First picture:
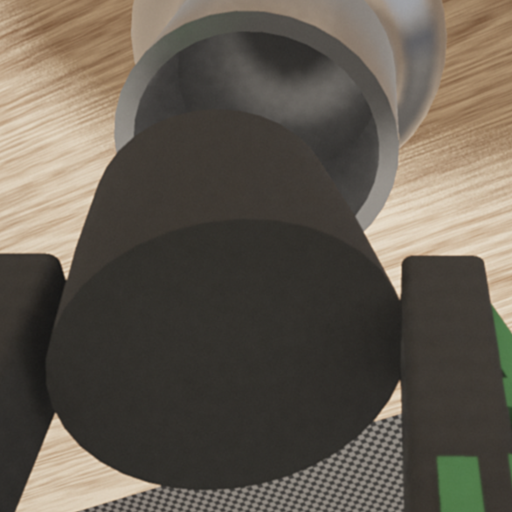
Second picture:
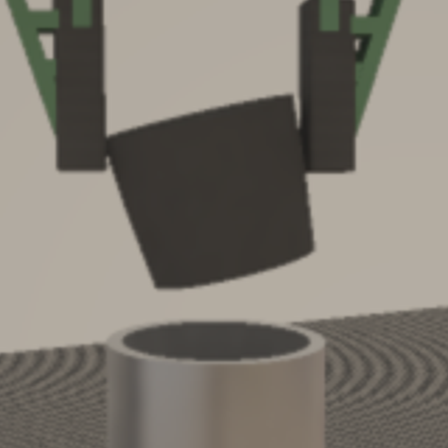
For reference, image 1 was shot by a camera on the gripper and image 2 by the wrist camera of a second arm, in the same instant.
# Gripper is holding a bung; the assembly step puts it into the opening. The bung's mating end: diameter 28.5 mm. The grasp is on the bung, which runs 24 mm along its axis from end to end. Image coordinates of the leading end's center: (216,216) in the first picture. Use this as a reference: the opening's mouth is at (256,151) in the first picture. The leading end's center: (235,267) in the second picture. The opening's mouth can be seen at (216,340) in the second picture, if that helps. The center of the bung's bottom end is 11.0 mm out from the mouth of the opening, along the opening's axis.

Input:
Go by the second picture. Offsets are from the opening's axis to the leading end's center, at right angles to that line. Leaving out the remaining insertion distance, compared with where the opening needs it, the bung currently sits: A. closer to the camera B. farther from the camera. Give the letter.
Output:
B

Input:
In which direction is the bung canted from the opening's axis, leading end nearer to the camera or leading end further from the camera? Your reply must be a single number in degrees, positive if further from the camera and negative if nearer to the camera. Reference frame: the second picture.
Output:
-2

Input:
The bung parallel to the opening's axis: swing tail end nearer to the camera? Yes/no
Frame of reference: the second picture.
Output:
Yes

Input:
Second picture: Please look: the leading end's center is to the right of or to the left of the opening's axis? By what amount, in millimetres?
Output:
Right, 3 mm

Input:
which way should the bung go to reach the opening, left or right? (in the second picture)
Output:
left
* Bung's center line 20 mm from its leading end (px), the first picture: (231,337)
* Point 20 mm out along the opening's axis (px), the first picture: (229,239)
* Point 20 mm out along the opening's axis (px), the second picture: (216,212)
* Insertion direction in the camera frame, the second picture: [-0.03, 0.97, 0.25]
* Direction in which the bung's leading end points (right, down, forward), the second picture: [0.22, 0.95, 0.23]
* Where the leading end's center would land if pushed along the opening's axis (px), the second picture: (234,336)
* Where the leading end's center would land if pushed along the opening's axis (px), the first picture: (232,171)
